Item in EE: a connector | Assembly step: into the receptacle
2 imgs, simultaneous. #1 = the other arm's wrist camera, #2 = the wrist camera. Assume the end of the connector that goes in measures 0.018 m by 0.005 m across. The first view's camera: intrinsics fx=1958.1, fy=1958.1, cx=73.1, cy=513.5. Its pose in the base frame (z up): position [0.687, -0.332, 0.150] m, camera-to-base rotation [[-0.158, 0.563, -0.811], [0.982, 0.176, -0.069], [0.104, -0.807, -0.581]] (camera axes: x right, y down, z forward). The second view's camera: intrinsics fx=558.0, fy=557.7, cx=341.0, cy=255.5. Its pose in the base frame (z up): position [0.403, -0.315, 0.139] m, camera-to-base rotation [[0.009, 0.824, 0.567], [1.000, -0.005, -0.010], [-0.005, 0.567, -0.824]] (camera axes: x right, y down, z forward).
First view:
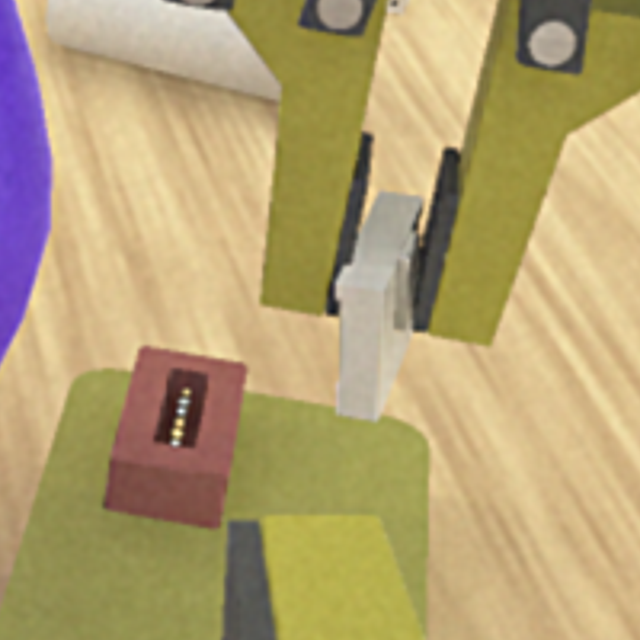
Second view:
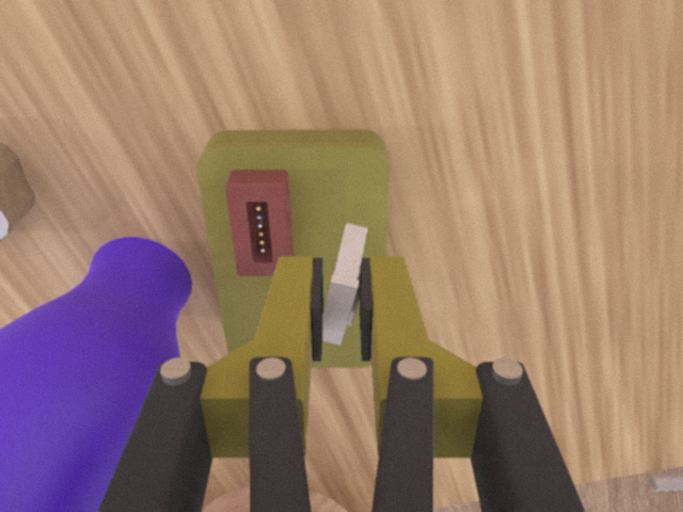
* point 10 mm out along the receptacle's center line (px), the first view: [193, 338]
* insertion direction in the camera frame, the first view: [-0.10, 0.81, 0.58]
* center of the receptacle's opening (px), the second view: [259, 233]
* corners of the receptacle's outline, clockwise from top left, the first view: [170, 366], [210, 373], [195, 449], [152, 442]
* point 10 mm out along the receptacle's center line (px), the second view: [254, 255]
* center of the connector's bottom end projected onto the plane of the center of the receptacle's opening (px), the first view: [361, 437]
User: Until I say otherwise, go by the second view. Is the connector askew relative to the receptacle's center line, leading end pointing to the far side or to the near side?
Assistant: near side
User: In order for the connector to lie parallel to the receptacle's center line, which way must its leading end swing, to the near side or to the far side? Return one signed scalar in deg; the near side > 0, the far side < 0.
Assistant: -10
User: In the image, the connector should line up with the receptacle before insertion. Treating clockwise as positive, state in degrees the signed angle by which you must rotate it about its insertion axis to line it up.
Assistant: -11°
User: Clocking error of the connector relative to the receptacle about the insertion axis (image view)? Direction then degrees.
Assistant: CW 11 deg
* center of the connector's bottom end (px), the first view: [376, 374]
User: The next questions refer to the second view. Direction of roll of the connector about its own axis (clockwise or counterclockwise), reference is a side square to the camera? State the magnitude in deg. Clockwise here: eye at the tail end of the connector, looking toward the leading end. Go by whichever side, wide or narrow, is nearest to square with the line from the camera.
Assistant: clockwise, 2°
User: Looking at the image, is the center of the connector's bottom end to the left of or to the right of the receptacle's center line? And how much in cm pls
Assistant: right, 2.2 cm
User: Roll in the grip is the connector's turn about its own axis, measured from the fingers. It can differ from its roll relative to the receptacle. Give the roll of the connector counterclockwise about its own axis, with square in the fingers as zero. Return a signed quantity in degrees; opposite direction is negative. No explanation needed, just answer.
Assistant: -10
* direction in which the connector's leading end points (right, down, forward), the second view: [0.16, -0.67, 0.72]
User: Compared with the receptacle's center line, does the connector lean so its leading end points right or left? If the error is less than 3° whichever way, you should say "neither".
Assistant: right
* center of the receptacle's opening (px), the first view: [182, 406]
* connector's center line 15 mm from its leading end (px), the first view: [379, 273]
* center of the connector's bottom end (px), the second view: [349, 252]
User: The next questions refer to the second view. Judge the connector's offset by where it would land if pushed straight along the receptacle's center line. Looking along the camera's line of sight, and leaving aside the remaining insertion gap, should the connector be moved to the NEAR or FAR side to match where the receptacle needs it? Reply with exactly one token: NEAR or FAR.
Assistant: FAR
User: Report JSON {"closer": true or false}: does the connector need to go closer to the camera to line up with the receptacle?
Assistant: {"closer": false}
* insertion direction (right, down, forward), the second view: [0.01, -0.57, 0.82]
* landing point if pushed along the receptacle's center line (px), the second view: [349, 232]
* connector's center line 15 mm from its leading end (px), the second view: [339, 298]
